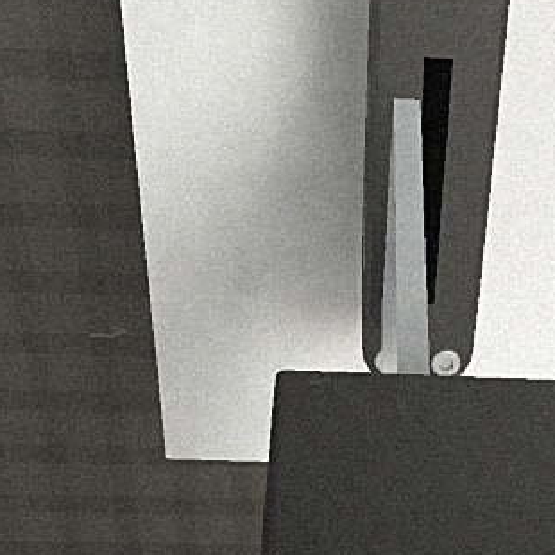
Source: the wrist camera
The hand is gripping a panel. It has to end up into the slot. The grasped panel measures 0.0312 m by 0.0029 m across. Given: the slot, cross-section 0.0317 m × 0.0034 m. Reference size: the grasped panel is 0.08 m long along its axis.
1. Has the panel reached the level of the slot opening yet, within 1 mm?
no

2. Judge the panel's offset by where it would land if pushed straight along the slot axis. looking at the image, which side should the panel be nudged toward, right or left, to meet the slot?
right
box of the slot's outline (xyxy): [409, 57, 453, 304]
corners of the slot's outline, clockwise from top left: [424, 57], [453, 58], [434, 304], [409, 303]
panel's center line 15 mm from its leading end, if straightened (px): [402, 267]
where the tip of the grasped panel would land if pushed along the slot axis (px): [397, 188]
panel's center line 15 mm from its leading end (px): [400, 299]

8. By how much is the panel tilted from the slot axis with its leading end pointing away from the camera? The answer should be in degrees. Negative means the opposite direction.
-15.8

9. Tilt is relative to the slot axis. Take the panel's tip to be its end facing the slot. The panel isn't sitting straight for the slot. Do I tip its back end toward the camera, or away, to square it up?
Toward
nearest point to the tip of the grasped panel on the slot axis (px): [433, 217]

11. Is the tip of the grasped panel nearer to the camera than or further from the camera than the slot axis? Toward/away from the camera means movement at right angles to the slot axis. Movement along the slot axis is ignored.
nearer

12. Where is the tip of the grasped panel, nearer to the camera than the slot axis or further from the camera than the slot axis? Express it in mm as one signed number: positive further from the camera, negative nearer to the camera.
-0.7
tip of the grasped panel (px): [399, 215]

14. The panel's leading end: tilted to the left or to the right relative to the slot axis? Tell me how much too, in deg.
2.4° right

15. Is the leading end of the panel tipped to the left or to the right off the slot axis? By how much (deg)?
2.4° right
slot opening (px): [429, 190]
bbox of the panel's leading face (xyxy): [381, 97, 419, 313]
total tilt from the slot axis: 16.0°
